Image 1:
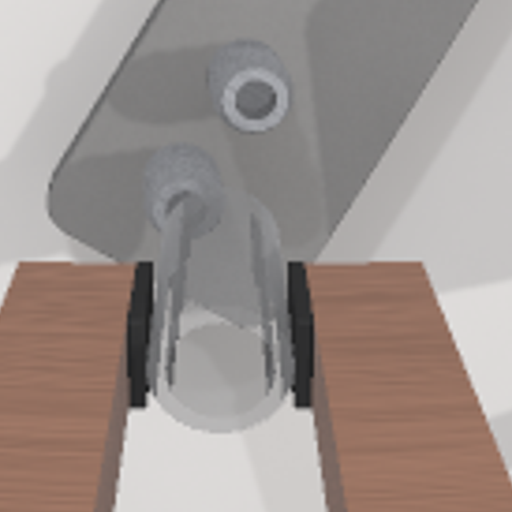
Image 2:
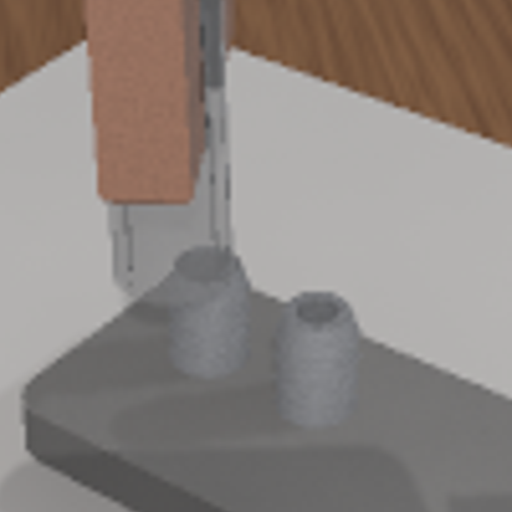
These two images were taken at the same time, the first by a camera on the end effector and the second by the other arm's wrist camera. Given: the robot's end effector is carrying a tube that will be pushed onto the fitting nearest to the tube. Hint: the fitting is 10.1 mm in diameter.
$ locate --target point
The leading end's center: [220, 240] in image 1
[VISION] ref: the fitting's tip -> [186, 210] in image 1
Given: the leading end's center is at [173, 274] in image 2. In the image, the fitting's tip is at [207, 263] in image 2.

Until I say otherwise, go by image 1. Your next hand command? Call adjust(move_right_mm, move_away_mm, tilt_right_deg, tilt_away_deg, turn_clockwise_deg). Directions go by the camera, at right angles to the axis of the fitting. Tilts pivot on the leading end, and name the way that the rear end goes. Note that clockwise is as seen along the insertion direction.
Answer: adjust(-3.5, -4.2, 4, -1, 0)
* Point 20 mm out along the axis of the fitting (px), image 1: [194, 267]
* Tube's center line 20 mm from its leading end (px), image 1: [220, 305]
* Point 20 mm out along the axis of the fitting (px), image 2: [203, 123]
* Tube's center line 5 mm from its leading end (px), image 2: [171, 238]
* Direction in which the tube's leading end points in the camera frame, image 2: [0.08, 0.92, 0.38]
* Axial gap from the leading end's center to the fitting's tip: 1.1 mm
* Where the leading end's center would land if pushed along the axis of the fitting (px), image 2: [174, 282]
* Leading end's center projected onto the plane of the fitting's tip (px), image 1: [219, 237]
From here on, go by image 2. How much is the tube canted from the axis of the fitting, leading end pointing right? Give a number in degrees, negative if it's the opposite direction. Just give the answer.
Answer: +0.8
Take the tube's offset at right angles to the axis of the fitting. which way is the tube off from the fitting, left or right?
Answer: left
